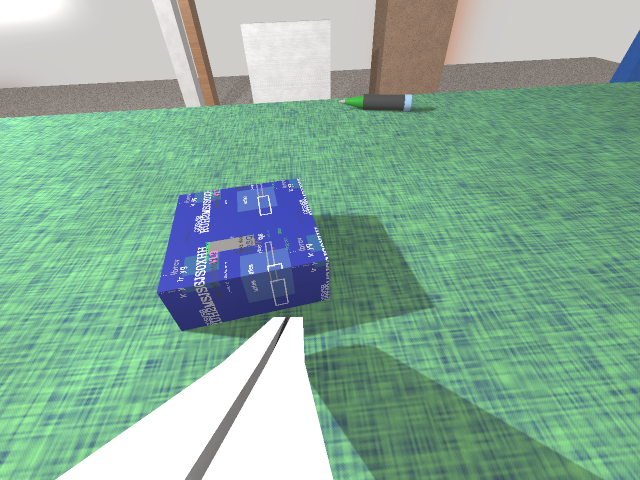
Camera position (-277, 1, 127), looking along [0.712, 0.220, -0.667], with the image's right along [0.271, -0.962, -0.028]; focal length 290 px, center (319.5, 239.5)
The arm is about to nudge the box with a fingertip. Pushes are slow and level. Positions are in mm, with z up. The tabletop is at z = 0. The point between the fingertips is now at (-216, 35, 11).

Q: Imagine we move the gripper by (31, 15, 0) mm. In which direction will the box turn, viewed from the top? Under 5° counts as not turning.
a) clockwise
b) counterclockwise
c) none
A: b
